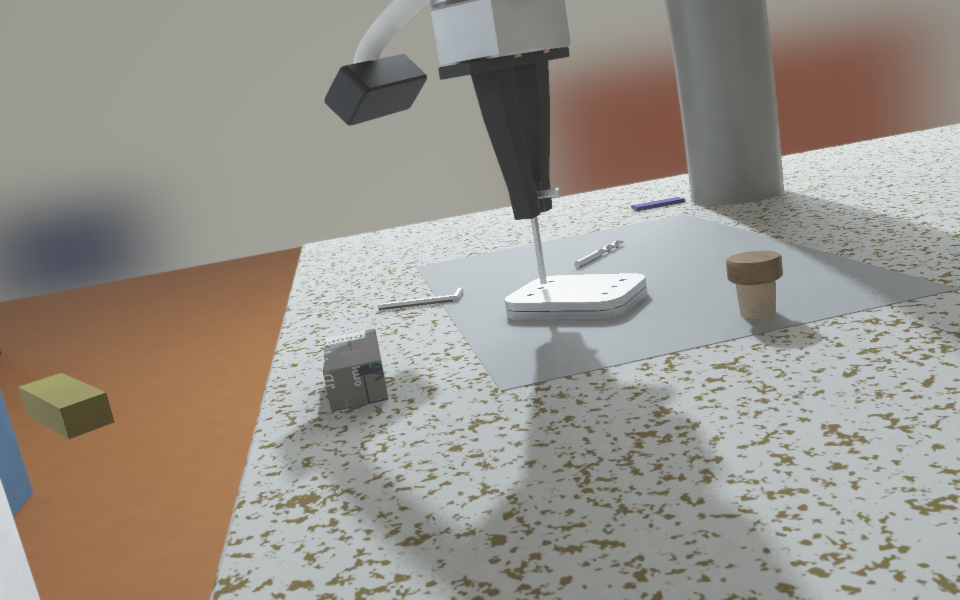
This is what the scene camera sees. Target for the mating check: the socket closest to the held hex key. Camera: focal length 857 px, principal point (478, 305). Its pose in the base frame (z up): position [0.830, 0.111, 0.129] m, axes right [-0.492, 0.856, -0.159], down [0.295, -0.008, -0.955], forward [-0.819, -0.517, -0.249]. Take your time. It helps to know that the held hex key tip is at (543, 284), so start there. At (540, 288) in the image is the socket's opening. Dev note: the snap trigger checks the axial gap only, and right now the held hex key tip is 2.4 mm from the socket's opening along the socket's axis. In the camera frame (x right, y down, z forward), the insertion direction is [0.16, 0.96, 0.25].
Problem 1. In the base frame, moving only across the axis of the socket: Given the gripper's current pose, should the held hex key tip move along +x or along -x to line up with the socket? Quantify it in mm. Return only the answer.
0 mm
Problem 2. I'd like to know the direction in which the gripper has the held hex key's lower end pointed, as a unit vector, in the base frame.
[0.08, 0.05, -1.00]
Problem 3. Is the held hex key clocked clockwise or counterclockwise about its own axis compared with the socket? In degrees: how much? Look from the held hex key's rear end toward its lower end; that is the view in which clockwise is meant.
Unclear from this view: probably between 31° clockwise and 30° counterclockwise. A closer look or another angle would help.
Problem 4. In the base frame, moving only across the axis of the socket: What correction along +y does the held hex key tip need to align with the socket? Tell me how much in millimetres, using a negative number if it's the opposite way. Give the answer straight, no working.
-2
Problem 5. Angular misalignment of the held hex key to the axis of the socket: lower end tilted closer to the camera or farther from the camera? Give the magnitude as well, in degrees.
5° closer
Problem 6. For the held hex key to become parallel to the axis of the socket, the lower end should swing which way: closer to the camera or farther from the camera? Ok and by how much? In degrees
5° farther
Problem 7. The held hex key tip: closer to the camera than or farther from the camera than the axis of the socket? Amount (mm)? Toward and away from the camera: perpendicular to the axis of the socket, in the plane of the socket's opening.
Can't tell exactly from this view: probably between 3 mm closer and 8 mm farther. I'd look again from closer, or from another side.
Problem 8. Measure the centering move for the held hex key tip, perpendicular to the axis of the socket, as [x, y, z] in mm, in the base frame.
[0.0, -2.2, 0.0]
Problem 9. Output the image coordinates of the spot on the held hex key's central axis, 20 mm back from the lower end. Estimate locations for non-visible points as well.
(538, 249)
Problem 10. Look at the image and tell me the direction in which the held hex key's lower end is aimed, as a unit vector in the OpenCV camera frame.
[0.16, 0.98, 0.16]
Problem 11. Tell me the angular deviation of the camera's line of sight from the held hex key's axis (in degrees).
82
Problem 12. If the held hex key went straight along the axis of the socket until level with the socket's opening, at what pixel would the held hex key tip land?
(544, 288)
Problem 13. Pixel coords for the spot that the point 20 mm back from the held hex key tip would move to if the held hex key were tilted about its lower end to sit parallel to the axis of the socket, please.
(538, 250)
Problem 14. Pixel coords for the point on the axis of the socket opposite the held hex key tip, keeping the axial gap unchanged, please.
(540, 284)
